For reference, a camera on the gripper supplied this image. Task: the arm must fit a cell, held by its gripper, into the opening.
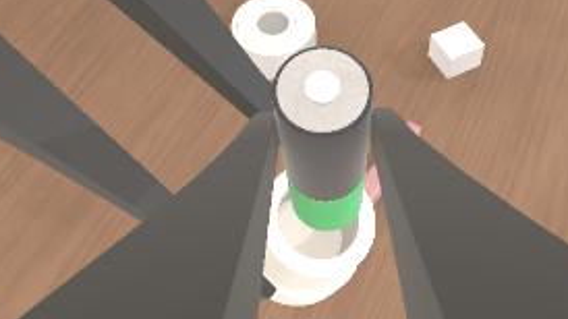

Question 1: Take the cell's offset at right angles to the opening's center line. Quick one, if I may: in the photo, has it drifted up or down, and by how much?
Up, 3 mm
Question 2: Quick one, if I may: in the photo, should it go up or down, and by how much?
Down, 3 mm
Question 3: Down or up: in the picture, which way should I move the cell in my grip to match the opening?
down
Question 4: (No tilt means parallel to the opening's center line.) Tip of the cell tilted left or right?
Right
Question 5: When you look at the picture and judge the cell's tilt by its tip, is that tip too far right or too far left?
The tip is too far right.
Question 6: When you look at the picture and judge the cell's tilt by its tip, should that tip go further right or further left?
The tip should go further left.
